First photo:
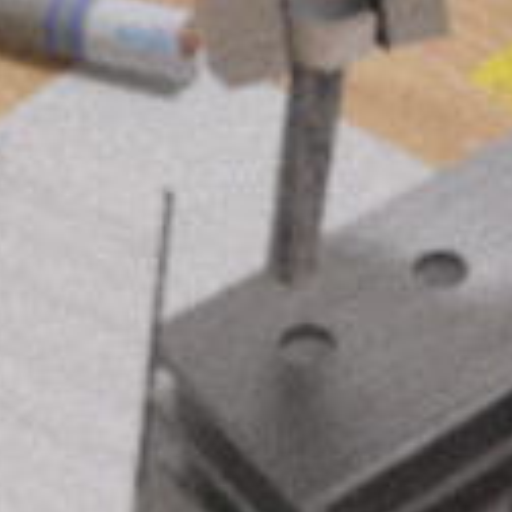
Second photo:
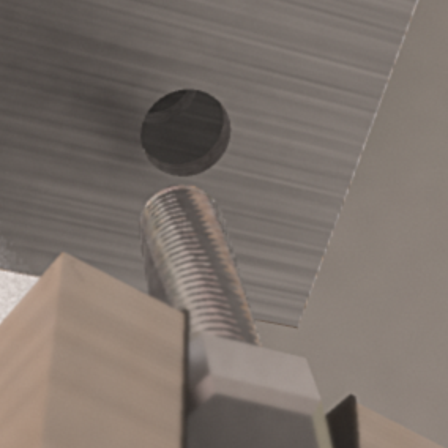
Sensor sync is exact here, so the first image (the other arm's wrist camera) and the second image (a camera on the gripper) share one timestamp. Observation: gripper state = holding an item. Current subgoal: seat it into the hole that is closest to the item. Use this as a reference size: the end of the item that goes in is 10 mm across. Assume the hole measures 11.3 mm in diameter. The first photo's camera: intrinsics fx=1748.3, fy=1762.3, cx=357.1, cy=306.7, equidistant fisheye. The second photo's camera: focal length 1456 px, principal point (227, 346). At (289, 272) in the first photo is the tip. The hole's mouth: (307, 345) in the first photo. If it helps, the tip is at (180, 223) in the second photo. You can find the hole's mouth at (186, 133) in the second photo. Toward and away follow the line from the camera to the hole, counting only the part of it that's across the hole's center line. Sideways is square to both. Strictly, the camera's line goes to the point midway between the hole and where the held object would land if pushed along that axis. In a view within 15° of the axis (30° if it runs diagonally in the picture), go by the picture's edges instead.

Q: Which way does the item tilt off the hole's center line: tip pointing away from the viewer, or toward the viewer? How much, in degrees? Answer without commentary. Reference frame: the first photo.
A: Toward, 3°
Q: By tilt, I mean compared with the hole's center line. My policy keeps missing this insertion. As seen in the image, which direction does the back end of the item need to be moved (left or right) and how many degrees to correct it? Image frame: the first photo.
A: Left, 8 degrees
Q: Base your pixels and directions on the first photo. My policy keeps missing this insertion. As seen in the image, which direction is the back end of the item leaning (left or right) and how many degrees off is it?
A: Right, 8 degrees
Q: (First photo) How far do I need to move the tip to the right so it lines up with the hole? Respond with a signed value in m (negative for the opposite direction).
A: 0.0028
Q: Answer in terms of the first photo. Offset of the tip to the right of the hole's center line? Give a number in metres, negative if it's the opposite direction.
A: -0.0028
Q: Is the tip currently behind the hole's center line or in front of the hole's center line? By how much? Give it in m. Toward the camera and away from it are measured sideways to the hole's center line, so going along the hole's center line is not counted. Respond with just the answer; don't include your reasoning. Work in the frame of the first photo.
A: Behind, 0.0062 m
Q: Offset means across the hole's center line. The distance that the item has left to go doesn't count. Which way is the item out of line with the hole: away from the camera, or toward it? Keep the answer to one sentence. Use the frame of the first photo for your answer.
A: It is out of line away from the camera.
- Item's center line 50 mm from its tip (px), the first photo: (320, 52)
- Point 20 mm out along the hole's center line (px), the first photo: (304, 270)
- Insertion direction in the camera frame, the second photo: [-0.22, -0.46, 0.86]
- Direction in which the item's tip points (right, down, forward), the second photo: [-0.10, -0.40, 0.91]
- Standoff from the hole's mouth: 0.0135 m
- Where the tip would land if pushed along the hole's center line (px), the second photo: (160, 180)
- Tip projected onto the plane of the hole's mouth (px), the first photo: (291, 322)
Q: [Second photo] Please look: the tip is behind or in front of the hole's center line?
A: Behind
